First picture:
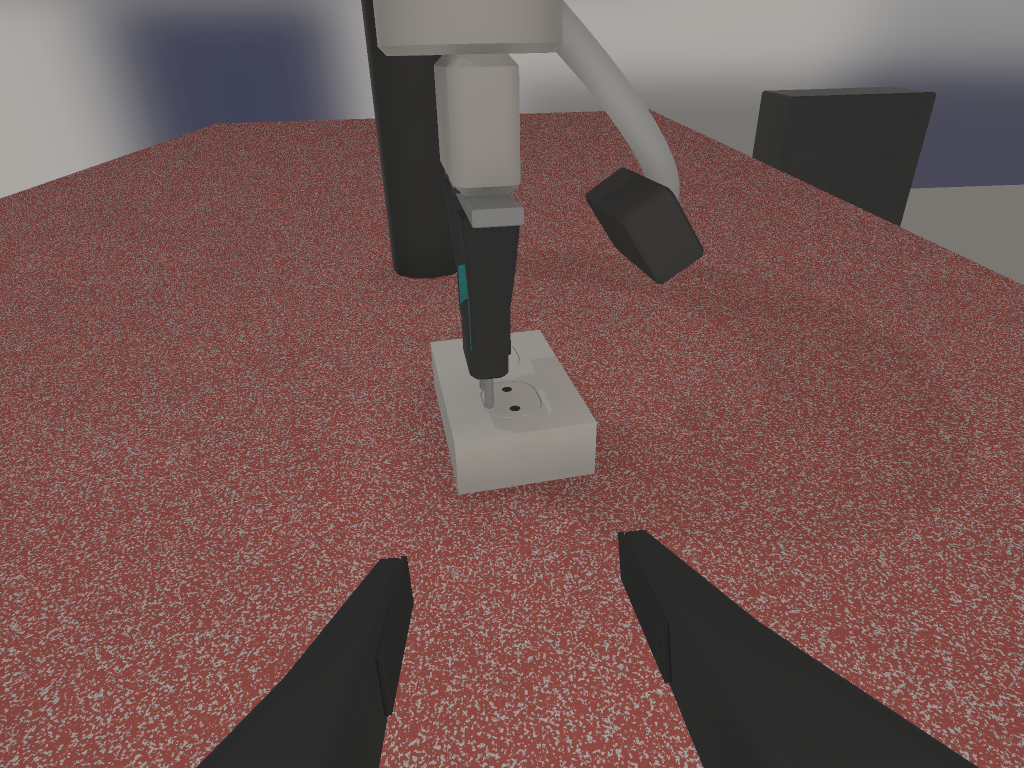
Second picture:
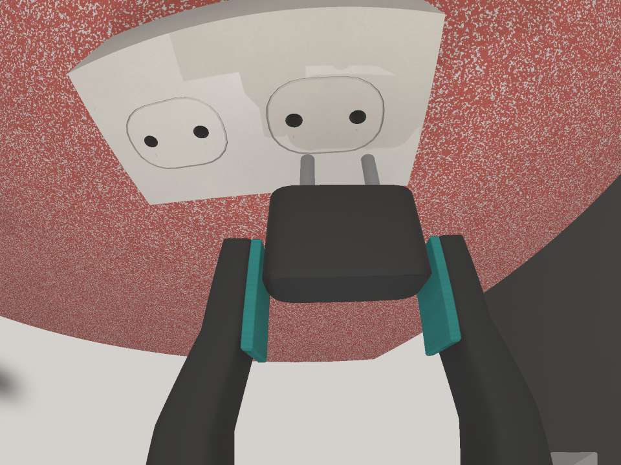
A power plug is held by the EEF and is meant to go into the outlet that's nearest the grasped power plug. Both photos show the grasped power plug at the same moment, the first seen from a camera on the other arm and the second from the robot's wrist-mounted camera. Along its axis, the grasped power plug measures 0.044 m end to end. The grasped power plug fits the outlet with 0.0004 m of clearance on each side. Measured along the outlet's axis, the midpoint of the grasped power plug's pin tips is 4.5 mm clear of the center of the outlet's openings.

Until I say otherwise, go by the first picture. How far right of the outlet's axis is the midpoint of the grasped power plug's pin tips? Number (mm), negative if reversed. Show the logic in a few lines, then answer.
Tip at (486, 397), outlet at (510, 398)
Gap along the axis ≈ 4.5 mm
Pushed straight in, it lands at (487, 405)
Its miss has a component of 24.0 px left
Scale that way ≈ 2.05 px/mm
Offset = 24.0 / 2.05 = 11.7 mm
Answer: -11.7
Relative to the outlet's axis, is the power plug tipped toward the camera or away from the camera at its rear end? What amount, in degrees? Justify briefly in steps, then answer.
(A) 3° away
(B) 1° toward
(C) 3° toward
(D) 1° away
If it were straight, the power plug would be seen about 60° from end-on
It's seen about 61° from end-on
Its rear end leans 61 - 60 = 1° away from the camera, so its tip points toward the camera
Answer: D
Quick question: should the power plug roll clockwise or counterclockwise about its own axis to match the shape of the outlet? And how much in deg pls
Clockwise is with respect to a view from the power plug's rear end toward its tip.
counterclockwise, 2°
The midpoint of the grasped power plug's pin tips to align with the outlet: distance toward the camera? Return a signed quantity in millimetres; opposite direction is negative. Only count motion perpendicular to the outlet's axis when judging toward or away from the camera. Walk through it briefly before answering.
The first picture: tip at (486, 397), outlet at (510, 398)
The second picture: tip at (337, 158), outlet at (325, 118)
Let g be the gap along the axis, d the offset away from the first picture's camera, and s the offset to the right in the first picture
s ≈ -11.7 mm
In the first picture it looks 1.1 mm out along the axis: 0.86 g + 0.51 d + 0.01 s = 1.1
In the second picture it looks 2.3 mm across the axis (right is positive): -0.97 d + 0.23 s = 2.3
Solving: g = 4.5 mm, d = -5.1 mm
Answer: -5.1
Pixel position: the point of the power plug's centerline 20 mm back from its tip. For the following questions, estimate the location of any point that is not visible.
(485, 359)
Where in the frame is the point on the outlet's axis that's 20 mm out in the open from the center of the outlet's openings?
(509, 362)
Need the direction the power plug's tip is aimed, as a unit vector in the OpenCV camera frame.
[0.02, 0.89, 0.46]
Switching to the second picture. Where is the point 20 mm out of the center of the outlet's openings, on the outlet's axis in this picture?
(330, 163)
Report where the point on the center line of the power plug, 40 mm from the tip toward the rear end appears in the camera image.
(347, 273)
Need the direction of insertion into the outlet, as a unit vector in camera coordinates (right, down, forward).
[-0.04, -0.84, 0.54]
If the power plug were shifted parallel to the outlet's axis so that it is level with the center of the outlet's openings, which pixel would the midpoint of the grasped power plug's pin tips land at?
(336, 148)
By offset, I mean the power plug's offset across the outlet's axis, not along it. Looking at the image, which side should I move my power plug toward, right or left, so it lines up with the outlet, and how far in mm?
Left, 2.1 mm
